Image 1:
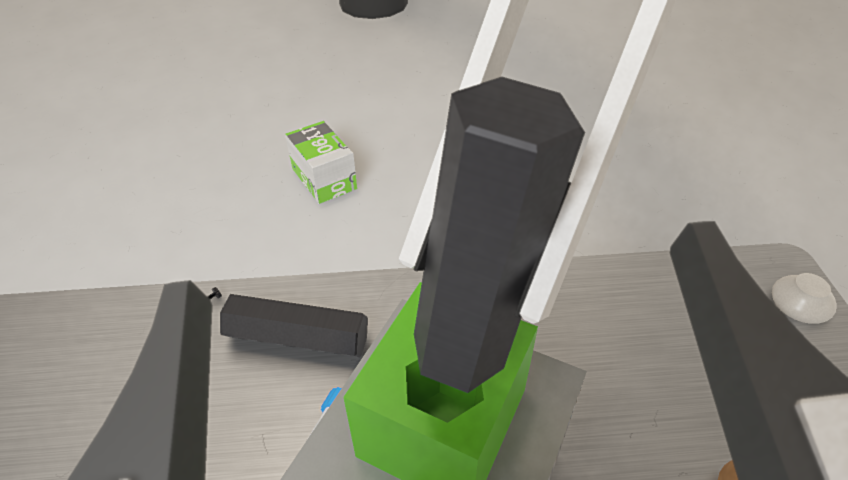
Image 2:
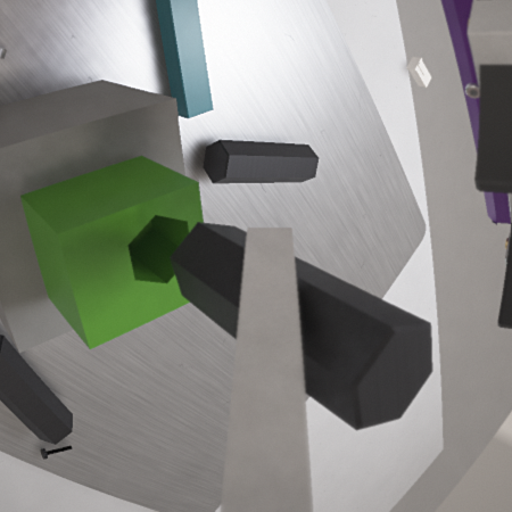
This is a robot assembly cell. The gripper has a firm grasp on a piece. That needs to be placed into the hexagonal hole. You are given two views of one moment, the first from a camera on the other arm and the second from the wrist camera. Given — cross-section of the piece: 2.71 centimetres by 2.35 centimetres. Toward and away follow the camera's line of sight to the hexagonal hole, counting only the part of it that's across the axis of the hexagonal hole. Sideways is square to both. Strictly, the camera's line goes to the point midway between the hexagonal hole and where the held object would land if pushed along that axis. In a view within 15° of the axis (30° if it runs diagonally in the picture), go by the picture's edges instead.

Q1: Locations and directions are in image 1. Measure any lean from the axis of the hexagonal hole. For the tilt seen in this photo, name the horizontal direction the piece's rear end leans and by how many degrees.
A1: Right, 6.6°
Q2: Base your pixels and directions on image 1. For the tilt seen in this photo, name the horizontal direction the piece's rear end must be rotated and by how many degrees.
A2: Left, 6.6°
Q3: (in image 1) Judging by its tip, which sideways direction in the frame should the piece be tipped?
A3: Right
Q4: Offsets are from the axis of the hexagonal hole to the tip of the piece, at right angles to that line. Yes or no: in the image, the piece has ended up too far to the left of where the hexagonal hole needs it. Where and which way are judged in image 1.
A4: No
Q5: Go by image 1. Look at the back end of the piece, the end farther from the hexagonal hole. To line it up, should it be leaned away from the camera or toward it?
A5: Toward it
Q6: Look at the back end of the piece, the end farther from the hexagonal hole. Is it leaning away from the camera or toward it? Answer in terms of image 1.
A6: Away
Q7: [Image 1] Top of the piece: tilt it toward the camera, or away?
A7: Toward
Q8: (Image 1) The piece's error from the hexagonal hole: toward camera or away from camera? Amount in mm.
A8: Toward camera, 5.0 mm.
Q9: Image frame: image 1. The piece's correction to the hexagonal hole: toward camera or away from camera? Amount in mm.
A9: Away from camera, 5.0 mm.
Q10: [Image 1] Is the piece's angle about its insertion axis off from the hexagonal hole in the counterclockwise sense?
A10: Yes.
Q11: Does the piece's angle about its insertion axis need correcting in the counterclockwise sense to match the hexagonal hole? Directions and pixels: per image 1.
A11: No.
